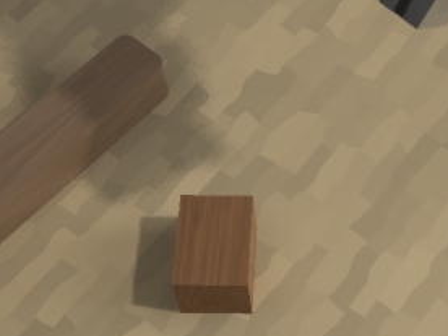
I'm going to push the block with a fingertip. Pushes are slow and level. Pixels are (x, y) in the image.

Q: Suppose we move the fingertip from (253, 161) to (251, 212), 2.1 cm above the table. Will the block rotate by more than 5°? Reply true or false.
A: true
